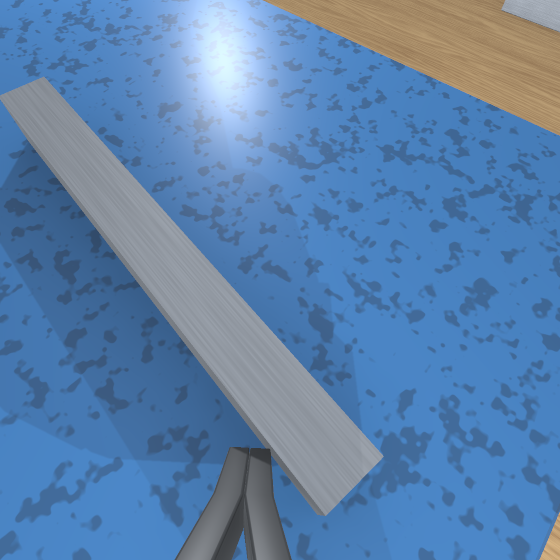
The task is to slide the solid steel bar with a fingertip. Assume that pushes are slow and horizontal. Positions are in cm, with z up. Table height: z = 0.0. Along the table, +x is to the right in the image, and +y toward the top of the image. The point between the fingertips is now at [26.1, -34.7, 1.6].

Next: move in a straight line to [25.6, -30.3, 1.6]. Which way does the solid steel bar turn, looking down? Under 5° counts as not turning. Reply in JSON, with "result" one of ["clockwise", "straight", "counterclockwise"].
{"result": "counterclockwise"}
